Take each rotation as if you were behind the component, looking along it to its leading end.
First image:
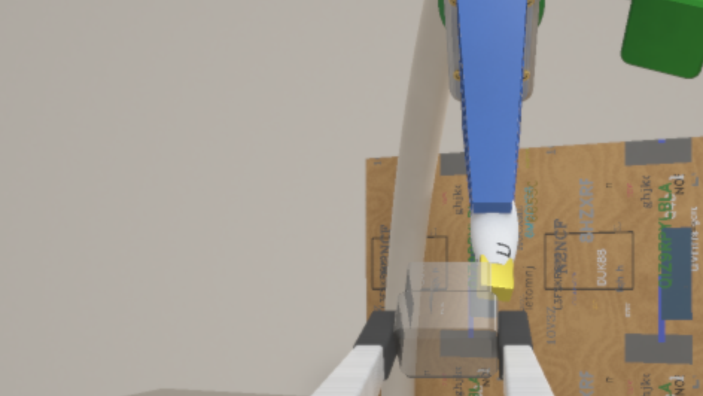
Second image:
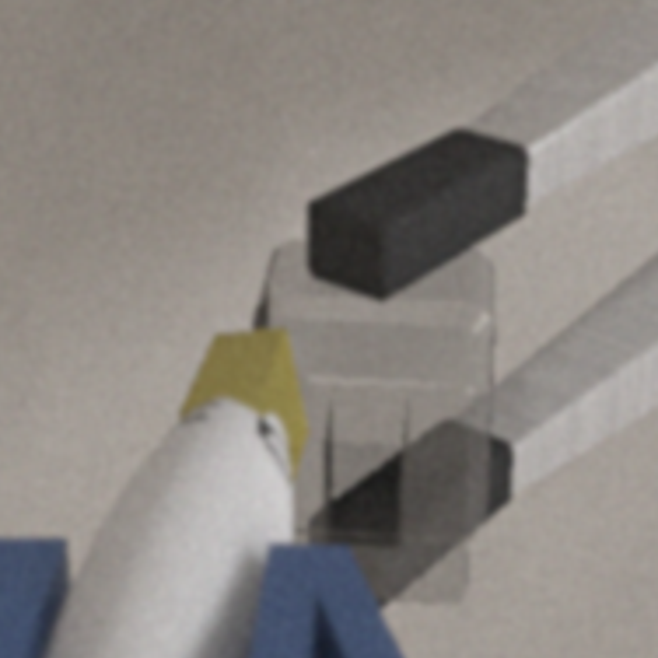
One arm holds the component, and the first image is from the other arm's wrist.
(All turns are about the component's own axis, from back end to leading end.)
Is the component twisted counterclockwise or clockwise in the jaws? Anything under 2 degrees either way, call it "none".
counterclockwise
